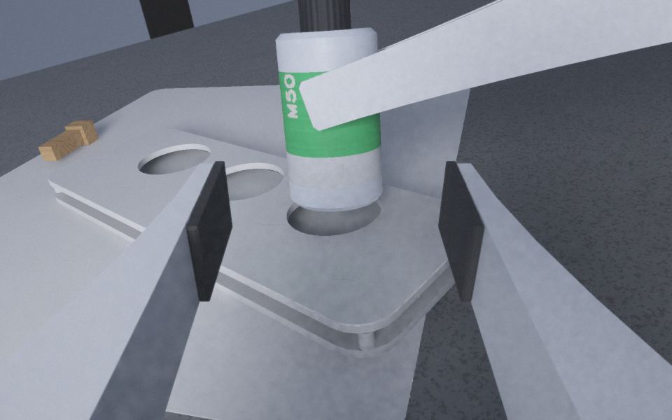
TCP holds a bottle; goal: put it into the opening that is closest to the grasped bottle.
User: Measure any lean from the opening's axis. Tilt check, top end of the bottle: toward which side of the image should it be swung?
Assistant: Left
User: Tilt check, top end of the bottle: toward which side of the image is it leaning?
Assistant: Right
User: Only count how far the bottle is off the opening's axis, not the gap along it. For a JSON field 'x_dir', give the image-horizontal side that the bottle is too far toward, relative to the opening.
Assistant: right
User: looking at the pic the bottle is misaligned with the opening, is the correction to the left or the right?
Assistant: to the left
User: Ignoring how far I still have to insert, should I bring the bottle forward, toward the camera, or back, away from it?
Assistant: I should bring it back.
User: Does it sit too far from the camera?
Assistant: No.
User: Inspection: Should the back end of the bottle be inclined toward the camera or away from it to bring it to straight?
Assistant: The back end should be inclined 10.0° toward the camera.
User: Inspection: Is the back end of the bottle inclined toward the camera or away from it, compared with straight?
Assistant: The back end is inclined 10.0° away from the camera.
